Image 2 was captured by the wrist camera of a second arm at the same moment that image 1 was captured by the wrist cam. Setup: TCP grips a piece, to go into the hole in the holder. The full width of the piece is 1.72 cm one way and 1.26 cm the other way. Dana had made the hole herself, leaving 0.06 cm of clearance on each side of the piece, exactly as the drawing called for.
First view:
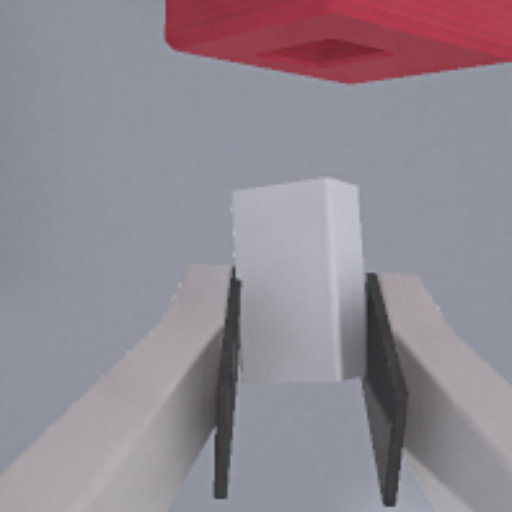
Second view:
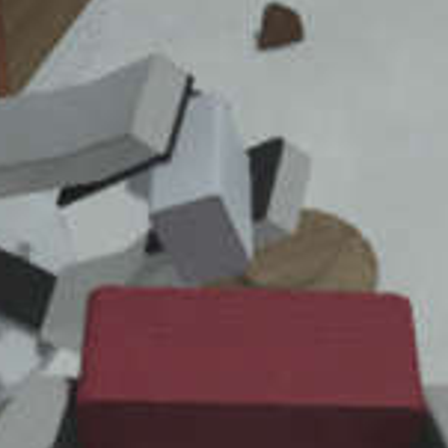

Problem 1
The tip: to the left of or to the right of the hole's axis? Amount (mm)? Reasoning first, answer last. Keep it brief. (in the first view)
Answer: Tip at (294, 189), hole at (323, 54)
Gap along the axis ≈ 22.0 mm
Pushed straight in, it lands at (299, 51)
Its miss has a component of 23.6 px left
Scale that way ≈ 6.22 px/mm
Offset = 23.6 / 6.22 = 3.8 mm
So: left, 3.8 mm

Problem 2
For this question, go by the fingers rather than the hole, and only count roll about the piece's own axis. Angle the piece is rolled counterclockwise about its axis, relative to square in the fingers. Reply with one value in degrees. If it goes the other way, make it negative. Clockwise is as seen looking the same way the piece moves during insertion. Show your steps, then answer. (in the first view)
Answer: Across its tip, its midline runs from (247, 196) to (344, 182)
Square in the fingers, that would run from (240, 192) to (348, 186)
So it's rolled about 29° counterclockwise
So: 29

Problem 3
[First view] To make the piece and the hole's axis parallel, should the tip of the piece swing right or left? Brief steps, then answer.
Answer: Tip at (294, 189)
20 mm back along its center line: (302, 315)
If it were straight, that would be at (289, 314)
The difference has a component of 13.1 px right
At about 6.31 px/mm, that's 13.1 / 6.31 = 2.1 mm
Its rear end leans asin(2.1 / 20) = 6° that way, so its tip points left
So: right

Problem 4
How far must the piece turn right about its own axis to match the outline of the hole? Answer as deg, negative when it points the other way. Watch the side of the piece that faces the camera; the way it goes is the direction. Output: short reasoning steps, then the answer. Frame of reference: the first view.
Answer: Across its tip, its midline runs from (247, 196) to (344, 182)
Matched to the hole, that would run from (260, 197) to (332, 180)
So it's rolled about 22° right
So: -22

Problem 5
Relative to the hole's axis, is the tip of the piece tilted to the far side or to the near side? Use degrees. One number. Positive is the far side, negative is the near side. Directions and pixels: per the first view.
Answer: 6
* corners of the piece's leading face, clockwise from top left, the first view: (228, 191), (327, 177), (359, 186), (265, 199)
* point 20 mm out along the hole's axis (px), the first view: (318, 178)
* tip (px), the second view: (201, 242)
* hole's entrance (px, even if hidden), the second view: (227, 356)
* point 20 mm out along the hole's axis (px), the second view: (227, 255)
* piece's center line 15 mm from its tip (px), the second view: (202, 186)
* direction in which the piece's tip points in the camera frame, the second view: [-0.01, 0.73, -0.69]
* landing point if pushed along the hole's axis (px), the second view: (198, 353)

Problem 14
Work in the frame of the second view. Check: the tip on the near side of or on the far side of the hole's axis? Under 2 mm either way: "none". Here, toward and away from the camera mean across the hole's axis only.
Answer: none

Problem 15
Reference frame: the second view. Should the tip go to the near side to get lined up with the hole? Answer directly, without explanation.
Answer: no
